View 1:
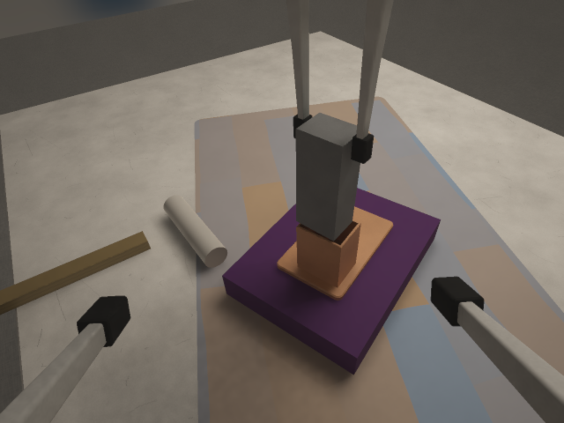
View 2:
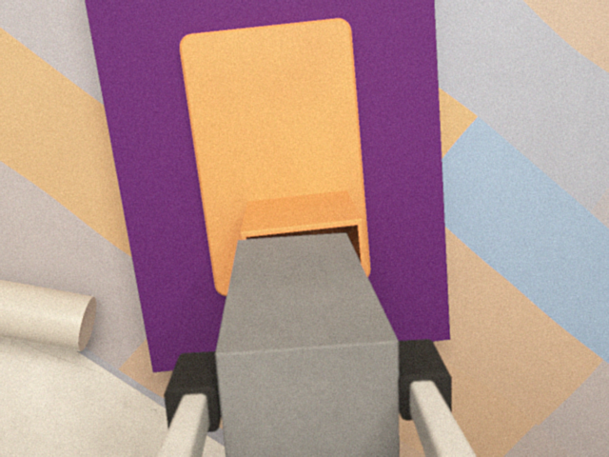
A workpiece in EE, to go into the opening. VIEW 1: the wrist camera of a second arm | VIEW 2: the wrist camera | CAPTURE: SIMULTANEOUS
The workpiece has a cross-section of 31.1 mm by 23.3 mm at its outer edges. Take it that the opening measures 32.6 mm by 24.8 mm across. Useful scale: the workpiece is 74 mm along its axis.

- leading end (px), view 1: (324, 221)
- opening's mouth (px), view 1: (328, 224)
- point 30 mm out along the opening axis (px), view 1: (330, 191)
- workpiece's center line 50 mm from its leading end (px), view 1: (328, 162)
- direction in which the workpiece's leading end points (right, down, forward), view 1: [0.03, 0.73, 0.69]
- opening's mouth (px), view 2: (306, 271)
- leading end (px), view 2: (294, 274)
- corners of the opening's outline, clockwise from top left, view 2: (245, 236), (357, 224), (364, 304), (256, 316)
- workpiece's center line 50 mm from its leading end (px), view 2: (303, 350)
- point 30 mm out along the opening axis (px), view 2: (310, 309)
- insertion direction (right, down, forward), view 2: [-0.04, -0.25, 0.97]
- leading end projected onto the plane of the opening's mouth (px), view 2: (294, 273)
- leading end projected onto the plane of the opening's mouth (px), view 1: (324, 222)

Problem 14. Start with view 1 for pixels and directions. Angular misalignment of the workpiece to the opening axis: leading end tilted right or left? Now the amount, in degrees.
left, 1°

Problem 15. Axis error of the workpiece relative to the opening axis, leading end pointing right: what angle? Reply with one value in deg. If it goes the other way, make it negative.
-1

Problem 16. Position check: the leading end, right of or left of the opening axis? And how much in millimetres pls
left, 3.2 mm

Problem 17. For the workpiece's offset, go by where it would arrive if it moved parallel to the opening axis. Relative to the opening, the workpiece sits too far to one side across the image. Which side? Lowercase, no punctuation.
left

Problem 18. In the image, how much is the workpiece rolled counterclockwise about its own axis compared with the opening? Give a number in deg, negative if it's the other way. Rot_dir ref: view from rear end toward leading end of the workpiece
-3

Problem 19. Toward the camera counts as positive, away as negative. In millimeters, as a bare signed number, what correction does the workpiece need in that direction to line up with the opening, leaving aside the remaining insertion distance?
1.5

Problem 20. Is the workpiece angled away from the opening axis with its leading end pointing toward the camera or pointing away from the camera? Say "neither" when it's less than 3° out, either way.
neither

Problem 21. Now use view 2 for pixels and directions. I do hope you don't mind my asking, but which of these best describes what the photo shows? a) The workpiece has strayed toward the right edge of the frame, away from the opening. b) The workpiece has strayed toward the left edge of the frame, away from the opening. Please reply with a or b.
b

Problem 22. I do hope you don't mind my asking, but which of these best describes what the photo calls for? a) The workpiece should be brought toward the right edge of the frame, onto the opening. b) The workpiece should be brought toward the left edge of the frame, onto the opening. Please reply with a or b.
a
